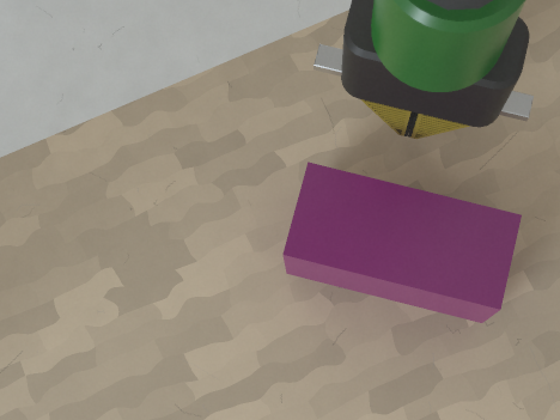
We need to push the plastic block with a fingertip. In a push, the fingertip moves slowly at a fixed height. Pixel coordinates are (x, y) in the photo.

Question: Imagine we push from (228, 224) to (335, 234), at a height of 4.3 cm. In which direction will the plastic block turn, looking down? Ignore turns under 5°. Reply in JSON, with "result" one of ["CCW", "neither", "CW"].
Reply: {"result": "neither"}
